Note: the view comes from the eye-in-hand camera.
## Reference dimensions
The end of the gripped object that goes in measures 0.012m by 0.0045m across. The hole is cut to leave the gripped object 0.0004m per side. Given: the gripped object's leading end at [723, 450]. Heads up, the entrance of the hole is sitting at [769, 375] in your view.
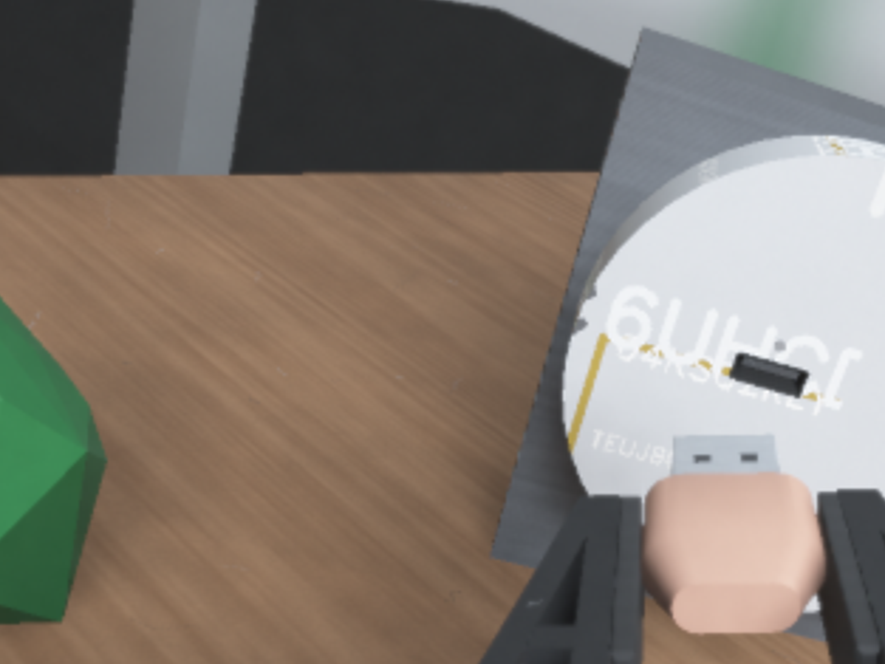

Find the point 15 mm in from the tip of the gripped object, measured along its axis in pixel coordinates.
[729, 520]

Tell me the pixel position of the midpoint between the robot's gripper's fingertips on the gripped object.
[729, 539]

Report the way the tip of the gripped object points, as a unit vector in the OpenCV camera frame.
[-0.01, -0.41, 0.91]

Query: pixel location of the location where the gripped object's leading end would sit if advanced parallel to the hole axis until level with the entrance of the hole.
[708, 304]

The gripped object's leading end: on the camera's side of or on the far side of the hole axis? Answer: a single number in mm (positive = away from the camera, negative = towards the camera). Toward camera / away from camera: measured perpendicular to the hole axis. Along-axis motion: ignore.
-14.0

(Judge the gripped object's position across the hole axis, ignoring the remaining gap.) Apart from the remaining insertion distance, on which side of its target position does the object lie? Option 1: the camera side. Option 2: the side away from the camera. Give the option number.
1

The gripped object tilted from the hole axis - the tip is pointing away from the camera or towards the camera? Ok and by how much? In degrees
1° towards

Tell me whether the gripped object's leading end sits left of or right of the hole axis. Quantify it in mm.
7.8 mm left

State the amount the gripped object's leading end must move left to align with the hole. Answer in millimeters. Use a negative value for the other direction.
-7.8

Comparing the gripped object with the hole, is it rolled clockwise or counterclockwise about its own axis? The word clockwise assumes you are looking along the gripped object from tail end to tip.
Counterclockwise

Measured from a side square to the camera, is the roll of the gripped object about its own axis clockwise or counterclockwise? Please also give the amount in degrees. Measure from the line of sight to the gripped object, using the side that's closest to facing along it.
4° clockwise

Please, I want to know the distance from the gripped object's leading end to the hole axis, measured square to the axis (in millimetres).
16.0
